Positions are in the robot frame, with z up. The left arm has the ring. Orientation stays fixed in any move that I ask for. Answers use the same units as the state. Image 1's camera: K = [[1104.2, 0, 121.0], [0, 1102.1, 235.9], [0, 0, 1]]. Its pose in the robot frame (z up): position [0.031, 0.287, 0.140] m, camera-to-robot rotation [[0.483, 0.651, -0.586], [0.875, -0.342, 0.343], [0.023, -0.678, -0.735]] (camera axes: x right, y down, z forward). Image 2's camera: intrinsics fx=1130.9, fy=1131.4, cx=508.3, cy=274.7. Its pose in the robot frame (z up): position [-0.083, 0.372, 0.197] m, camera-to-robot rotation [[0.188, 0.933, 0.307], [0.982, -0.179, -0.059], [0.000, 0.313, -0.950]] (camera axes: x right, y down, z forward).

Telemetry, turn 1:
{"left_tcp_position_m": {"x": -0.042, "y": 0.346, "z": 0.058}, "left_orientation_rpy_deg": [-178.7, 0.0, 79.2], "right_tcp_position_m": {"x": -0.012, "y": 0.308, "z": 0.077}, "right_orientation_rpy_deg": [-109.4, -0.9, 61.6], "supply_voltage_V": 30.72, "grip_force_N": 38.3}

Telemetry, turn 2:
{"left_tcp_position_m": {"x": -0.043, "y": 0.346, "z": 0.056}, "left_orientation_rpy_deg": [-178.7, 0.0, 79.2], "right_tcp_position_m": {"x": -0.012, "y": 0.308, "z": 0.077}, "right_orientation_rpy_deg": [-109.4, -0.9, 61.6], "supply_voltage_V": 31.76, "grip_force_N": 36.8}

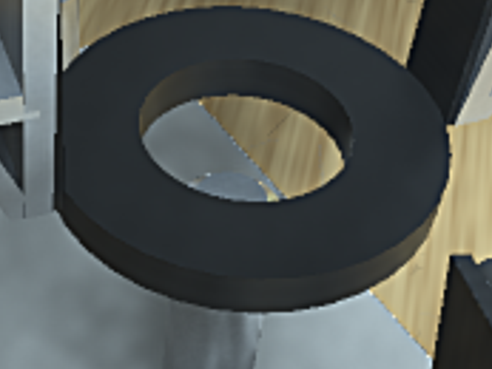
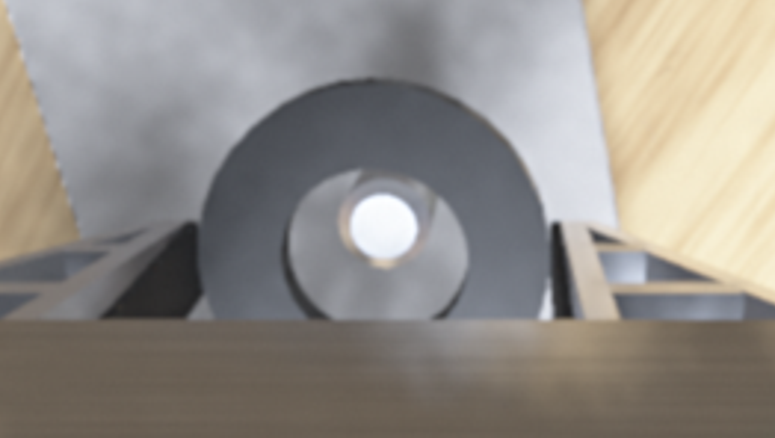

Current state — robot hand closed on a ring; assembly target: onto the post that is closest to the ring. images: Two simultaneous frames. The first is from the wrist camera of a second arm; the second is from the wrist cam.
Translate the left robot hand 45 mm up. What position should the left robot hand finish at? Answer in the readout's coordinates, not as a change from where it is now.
{"x": -0.043, "y": 0.346, "z": 0.101}
